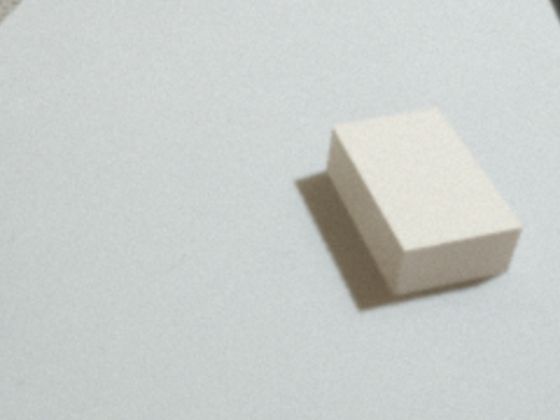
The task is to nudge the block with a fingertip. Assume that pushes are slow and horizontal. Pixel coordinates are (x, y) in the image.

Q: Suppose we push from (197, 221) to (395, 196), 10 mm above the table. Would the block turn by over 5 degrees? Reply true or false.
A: false
